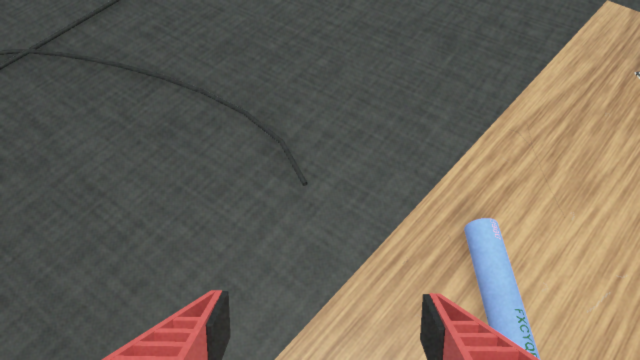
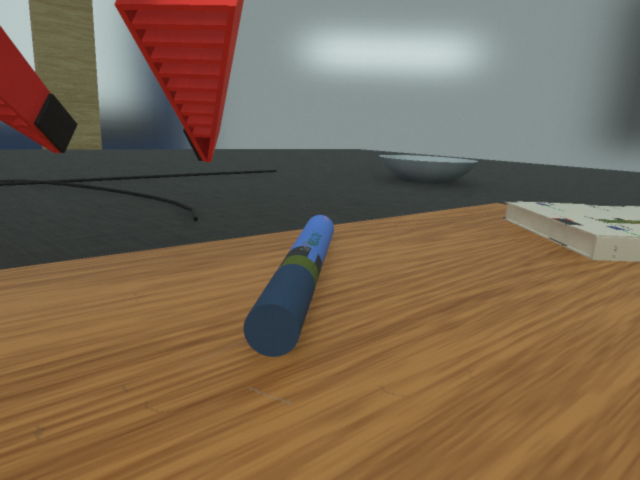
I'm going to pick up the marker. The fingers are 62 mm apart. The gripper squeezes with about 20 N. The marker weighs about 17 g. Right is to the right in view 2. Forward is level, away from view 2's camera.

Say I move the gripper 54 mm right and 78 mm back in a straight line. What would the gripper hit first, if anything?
Nothing
